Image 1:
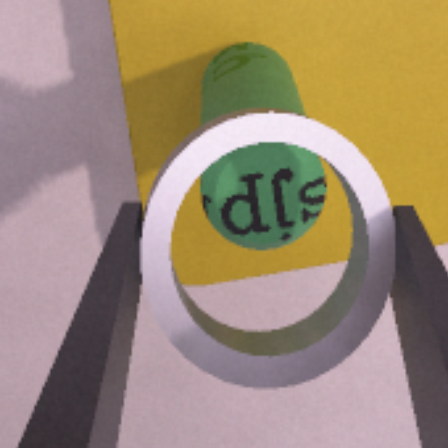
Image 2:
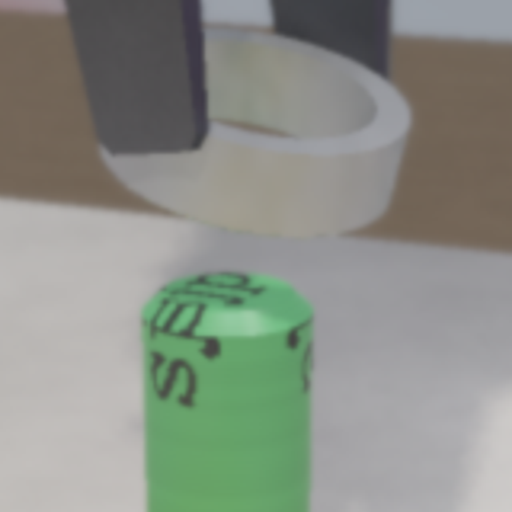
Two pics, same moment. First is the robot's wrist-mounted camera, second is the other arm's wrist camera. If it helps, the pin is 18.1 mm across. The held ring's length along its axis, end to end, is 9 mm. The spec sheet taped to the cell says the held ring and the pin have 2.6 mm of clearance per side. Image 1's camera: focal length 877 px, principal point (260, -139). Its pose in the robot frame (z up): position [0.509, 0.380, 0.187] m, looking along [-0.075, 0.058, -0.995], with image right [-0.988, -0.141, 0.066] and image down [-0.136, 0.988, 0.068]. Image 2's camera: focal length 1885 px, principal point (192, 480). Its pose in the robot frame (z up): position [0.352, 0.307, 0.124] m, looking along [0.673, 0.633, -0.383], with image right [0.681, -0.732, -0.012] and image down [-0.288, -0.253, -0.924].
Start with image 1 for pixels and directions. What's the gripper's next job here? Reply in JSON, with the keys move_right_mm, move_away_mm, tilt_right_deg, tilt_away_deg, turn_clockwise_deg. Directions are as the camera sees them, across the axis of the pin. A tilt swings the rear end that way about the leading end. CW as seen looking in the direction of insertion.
{"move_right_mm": 1.1, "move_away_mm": 1.6, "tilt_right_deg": -5, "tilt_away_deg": 15, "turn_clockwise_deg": 0}
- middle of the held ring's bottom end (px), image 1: (261, 230)
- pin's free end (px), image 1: (264, 195)
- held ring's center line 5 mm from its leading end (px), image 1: (266, 239)
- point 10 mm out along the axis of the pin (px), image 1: (270, 229)
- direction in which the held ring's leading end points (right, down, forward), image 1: [-0.12, 0.20, 0.97]
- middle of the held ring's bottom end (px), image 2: (245, 168)
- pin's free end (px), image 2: (227, 291)
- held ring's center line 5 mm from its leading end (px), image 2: (254, 123)
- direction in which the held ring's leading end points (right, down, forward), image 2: [-0.18, 0.82, 0.55]
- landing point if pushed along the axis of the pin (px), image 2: (245, 290)
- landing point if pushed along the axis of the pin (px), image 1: (255, 185)
